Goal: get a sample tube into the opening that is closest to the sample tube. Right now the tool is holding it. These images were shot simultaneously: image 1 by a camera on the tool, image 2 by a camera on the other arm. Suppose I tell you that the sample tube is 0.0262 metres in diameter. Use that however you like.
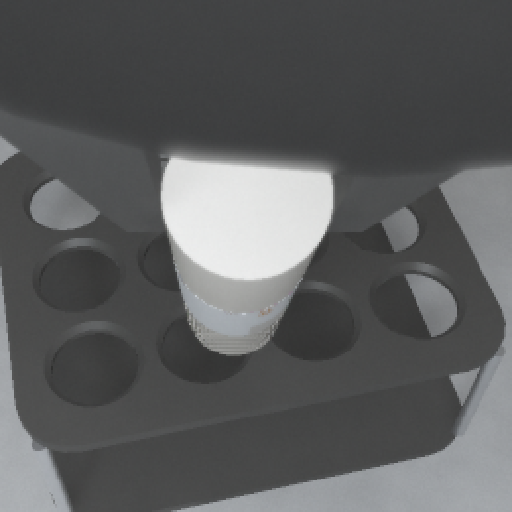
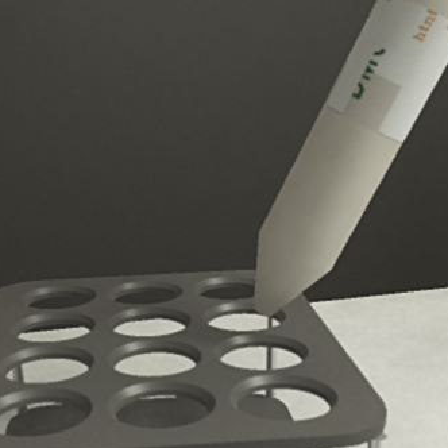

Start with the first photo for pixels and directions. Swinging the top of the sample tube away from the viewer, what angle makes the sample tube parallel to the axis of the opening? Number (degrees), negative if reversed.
26

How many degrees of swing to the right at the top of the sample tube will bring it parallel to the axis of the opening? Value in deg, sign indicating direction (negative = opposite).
0
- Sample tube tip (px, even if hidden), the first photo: (232, 321)
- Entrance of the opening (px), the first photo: (205, 340)
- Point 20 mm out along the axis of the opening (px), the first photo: (204, 304)
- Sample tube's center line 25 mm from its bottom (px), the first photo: (233, 308)
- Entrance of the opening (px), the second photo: (261, 350)
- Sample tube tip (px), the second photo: (262, 311)
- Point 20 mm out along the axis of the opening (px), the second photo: (261, 293)
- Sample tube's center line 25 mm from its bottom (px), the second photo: (297, 246)
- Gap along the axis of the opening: 11 mm
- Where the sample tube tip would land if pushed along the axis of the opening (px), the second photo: (262, 341)
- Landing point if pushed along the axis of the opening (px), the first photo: (231, 340)
